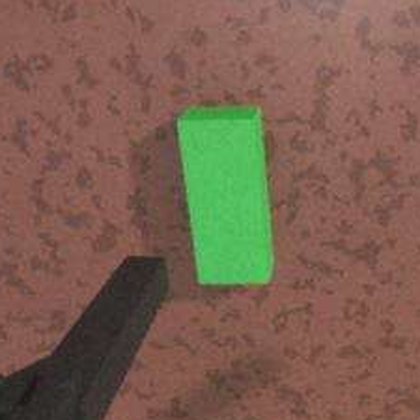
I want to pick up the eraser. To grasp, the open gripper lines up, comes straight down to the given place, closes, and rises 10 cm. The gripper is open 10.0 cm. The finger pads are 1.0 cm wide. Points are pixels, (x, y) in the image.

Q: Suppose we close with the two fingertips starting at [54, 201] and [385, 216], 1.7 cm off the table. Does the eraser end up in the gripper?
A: No
